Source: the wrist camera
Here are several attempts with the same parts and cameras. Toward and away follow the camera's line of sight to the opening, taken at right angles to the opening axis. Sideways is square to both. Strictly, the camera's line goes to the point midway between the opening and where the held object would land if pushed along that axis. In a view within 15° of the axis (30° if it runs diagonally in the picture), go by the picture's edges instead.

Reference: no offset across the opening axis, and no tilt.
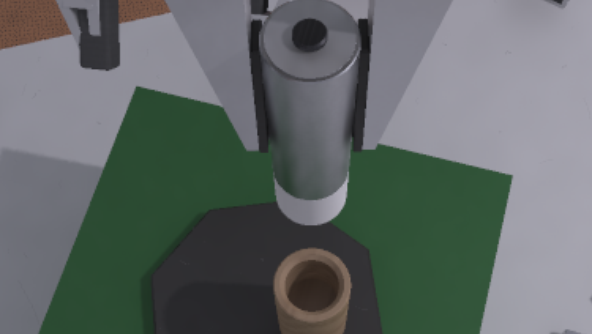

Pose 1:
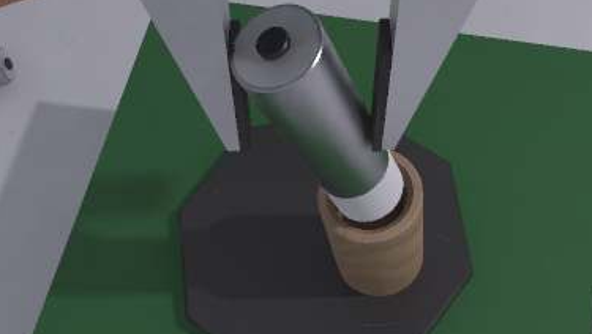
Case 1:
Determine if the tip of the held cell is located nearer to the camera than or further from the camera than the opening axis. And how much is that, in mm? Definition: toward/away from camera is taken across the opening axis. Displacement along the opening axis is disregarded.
Nearer, 0.2 mm

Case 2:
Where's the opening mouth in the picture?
(369, 193)

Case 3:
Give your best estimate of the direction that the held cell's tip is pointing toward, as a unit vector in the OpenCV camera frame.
[0.33, 0.28, 0.90]

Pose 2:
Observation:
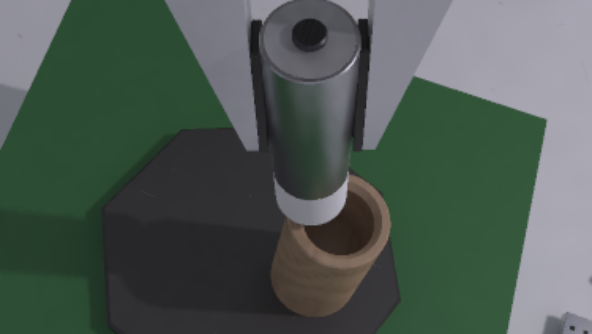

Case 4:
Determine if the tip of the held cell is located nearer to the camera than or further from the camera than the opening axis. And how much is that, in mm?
Further, 1.4 mm

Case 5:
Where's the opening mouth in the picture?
(340, 218)

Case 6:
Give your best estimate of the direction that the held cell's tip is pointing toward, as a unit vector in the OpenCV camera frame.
[0.00, 0.31, 0.95]

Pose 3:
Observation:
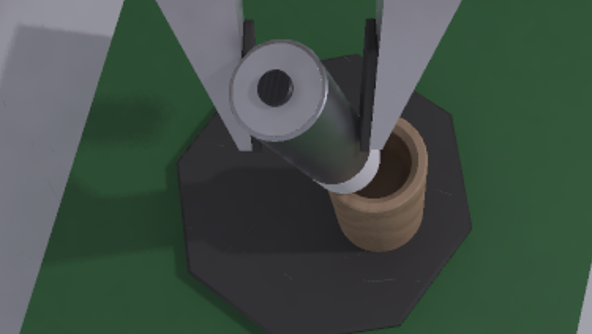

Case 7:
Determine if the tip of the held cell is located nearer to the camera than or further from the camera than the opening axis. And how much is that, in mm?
Further, 1.0 mm

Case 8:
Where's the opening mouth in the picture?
(374, 160)

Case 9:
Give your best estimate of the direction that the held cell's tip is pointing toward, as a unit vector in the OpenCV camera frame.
[0.23, 0.02, 0.97]

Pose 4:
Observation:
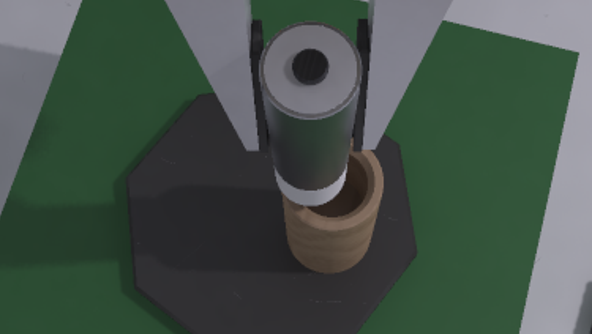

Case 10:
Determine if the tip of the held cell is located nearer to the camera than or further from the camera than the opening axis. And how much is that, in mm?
Further, 0.1 mm

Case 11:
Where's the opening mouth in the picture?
(332, 180)

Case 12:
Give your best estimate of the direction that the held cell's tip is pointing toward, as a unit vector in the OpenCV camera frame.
[0.00, 0.12, 0.99]

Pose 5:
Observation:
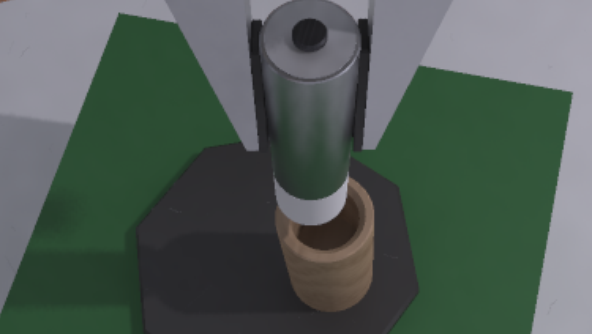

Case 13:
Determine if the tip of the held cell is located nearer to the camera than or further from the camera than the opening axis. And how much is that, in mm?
Further, 0.3 mm

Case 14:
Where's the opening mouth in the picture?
(324, 215)

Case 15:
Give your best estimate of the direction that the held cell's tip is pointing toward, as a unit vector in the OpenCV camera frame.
[0.00, 0.31, 0.95]

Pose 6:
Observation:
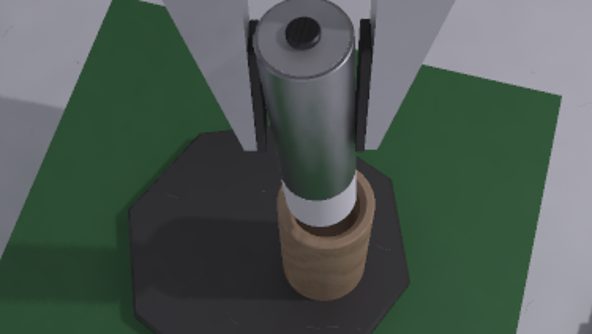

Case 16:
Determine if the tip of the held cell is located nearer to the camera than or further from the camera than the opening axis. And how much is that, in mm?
Nearer, 3.7 mm

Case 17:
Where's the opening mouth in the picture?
(325, 202)

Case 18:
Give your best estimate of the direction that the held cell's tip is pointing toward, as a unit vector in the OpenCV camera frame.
[0.06, 0.32, 0.95]

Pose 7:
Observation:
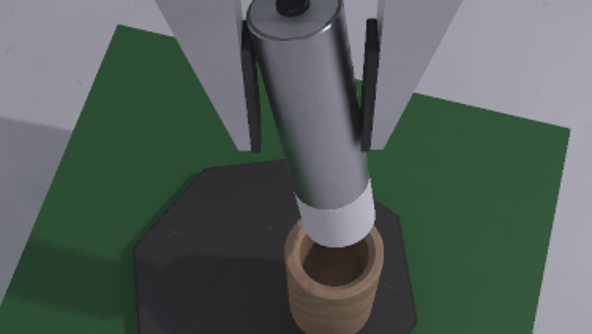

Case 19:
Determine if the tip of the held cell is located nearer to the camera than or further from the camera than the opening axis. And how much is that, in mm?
Further, 1.7 mm

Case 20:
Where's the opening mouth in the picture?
(334, 251)

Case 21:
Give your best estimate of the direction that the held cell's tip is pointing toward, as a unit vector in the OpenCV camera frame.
[0.16, 0.53, 0.83]
